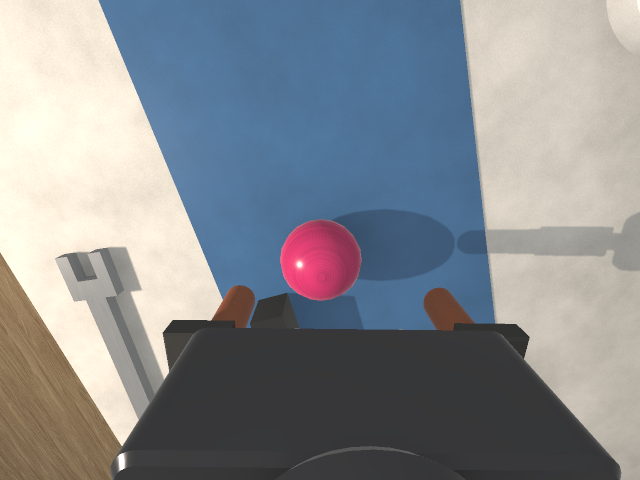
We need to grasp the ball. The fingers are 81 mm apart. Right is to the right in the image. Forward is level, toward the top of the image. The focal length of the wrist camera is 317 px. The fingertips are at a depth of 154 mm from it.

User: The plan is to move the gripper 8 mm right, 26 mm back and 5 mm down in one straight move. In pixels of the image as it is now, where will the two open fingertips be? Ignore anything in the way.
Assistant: (276, 336) and (429, 338)

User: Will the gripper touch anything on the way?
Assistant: No.

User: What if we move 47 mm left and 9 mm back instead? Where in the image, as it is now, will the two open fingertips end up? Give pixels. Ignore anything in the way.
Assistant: (162, 314) and (325, 316)
